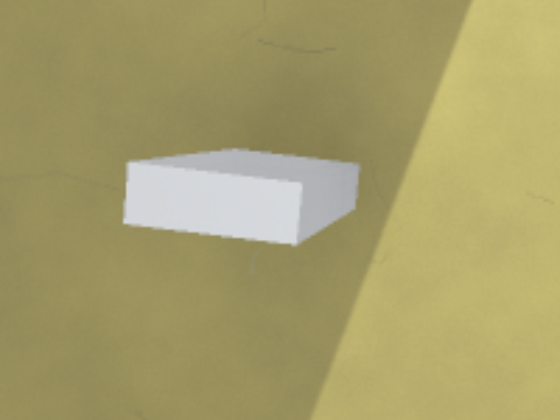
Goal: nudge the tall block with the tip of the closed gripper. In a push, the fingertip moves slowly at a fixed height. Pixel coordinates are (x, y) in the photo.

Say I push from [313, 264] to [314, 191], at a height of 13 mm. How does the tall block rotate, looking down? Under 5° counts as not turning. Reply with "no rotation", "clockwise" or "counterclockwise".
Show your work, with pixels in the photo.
In the photo, it goes mostly up.
The center of mass is at [260, 189]. Projected to the push's height, it's at [284, 181].
The push's line passes right of the center of mass.
Pushing up, right of the center of mass, turns it counterclockwise.
Answer: counterclockwise
